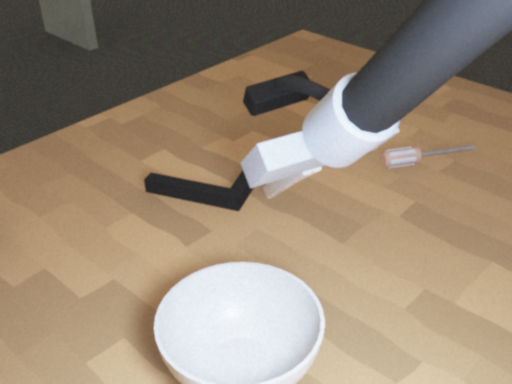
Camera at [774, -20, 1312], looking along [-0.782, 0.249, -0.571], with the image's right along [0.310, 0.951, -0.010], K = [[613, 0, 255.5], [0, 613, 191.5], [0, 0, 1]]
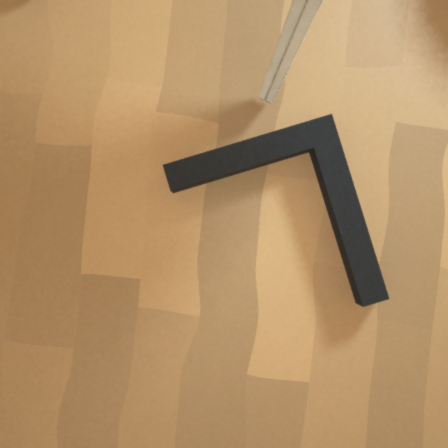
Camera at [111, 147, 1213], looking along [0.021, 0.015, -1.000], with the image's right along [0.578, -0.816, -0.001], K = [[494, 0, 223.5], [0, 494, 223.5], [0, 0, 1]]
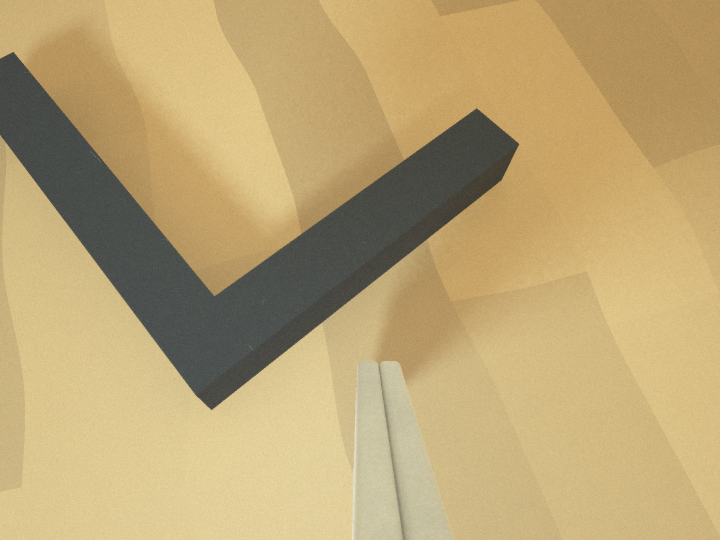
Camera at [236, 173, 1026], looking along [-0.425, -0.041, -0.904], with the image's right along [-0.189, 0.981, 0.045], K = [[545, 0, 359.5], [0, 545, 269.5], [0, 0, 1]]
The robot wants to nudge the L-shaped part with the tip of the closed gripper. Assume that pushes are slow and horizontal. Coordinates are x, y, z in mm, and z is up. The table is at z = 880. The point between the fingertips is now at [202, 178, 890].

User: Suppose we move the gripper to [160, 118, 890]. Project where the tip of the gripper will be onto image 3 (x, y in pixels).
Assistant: [199, 200]

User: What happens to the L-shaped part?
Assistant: It slides along with almost no turn.
